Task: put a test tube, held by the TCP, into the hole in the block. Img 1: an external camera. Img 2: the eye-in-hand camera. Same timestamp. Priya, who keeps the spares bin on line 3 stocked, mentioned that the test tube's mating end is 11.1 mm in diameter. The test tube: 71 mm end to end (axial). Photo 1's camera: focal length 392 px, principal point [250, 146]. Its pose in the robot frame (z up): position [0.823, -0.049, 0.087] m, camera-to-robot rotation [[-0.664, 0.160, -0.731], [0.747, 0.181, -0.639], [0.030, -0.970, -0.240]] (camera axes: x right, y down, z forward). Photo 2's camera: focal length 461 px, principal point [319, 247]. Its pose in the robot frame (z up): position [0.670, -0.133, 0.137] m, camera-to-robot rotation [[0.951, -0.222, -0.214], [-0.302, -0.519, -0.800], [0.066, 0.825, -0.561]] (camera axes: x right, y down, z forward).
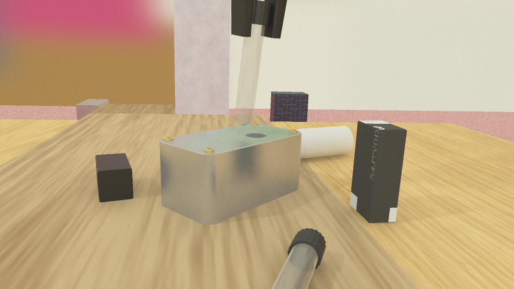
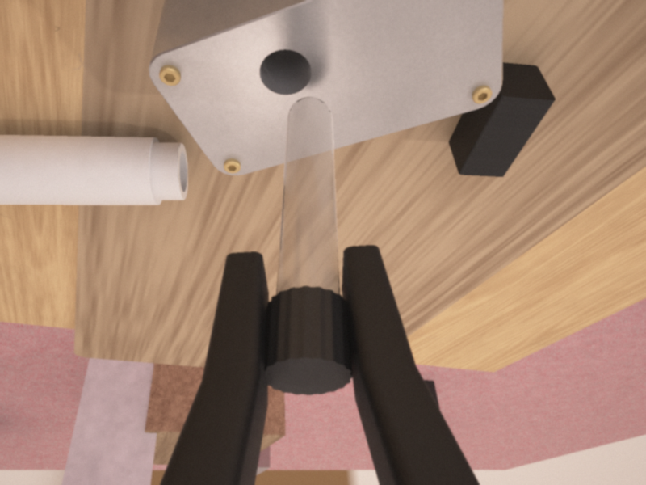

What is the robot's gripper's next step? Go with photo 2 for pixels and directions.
Tilt the test tube's tail end 3° to the right and 5° further from the camera, pivoting on its tip. Move the test tube 5.5 mm to the left and 6.2 mm nearer to the camera. Then guide it straight in.
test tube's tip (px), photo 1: [242, 125]
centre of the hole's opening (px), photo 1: [255, 135]
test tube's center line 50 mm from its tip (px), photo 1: [253, 40]
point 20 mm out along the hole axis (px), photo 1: [256, 102]
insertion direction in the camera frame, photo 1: [-0.03, 0.97, 0.24]
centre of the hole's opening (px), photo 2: [285, 73]
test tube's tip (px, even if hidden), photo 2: [310, 107]
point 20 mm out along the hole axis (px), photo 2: [287, 128]
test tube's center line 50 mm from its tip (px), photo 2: [308, 268]
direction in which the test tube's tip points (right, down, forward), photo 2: [-0.01, -0.77, 0.63]
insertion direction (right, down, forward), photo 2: [-0.07, -0.83, 0.56]
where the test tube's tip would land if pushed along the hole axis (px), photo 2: [308, 93]
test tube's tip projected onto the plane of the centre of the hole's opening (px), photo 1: [242, 134]
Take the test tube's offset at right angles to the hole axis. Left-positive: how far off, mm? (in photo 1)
8.0 mm
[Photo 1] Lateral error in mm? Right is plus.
-8.0 mm
